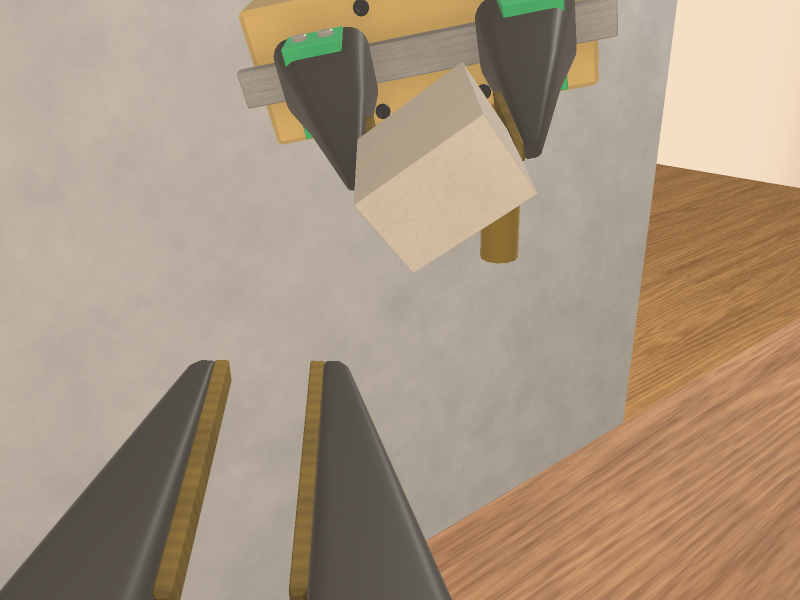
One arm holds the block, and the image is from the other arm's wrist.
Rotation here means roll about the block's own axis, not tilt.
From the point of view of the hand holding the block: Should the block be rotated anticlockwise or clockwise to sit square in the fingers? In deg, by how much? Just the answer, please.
Anticlockwise, 25.5°

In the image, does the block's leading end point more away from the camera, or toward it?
Toward

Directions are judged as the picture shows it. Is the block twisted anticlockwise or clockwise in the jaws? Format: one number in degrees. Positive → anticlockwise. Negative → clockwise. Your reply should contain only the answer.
25.5
